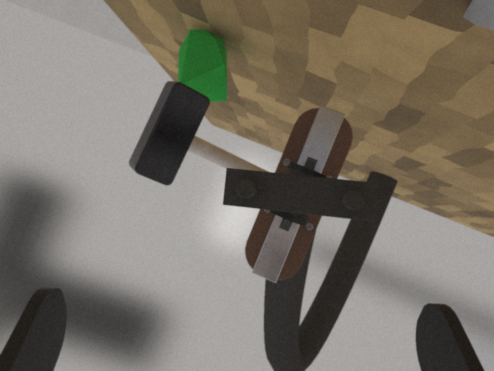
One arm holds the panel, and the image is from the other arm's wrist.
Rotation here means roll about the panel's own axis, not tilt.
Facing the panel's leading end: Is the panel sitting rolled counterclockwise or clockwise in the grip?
counterclockwise
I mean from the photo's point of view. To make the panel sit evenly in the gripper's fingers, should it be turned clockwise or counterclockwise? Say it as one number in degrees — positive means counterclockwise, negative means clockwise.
-16
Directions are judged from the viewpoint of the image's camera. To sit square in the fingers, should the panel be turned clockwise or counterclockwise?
clockwise
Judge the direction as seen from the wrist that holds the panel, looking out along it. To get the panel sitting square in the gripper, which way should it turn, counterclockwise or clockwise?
counterclockwise
